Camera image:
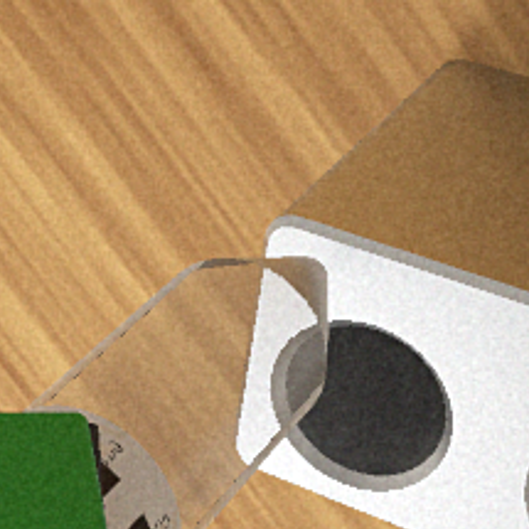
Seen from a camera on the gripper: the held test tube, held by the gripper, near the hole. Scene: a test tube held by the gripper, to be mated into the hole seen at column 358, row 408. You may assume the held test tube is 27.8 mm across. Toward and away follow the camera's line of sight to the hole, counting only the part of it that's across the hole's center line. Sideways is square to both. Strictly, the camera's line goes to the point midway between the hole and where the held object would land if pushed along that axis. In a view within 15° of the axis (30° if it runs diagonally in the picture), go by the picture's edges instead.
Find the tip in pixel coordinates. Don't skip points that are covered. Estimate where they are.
[308, 276]

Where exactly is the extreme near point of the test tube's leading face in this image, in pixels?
[320, 262]

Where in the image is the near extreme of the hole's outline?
[409, 357]

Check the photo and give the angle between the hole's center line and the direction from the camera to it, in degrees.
38

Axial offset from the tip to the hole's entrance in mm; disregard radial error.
6.1 mm

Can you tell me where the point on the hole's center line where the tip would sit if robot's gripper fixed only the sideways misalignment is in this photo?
[343, 426]

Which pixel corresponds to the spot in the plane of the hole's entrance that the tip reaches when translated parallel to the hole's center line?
[324, 260]

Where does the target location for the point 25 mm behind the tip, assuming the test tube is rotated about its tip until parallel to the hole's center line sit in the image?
[234, 350]

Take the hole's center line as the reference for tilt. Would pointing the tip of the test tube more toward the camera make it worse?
No

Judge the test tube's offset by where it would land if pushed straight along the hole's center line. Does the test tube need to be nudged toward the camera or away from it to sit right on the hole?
Away from it

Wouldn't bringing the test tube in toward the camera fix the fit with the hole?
No

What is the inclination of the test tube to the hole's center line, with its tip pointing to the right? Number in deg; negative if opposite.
0

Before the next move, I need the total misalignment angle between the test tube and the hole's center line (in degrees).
2
